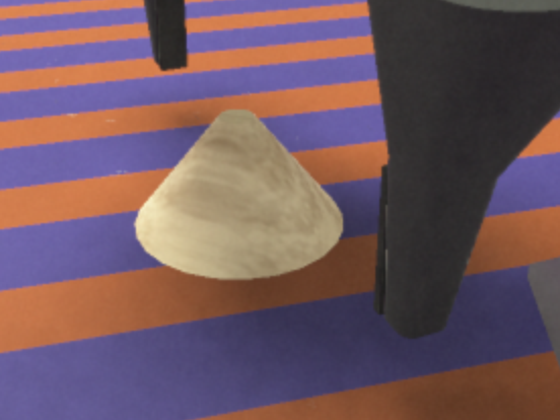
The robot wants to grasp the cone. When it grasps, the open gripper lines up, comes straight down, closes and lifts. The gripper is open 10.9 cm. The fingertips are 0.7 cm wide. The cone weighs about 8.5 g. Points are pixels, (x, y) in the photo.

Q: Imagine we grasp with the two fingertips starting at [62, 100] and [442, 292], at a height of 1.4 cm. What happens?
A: It slips out of the fingers as they lift.
